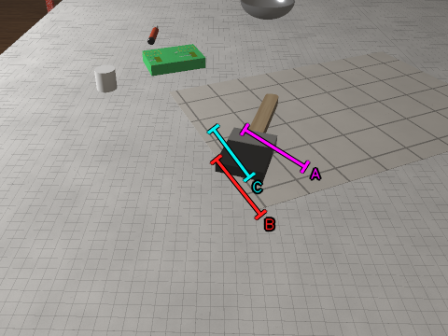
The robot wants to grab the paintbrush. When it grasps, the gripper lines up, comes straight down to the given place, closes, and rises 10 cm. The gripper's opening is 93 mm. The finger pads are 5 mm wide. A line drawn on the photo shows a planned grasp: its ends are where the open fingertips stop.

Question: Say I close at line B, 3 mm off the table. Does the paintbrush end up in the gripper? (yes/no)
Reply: no
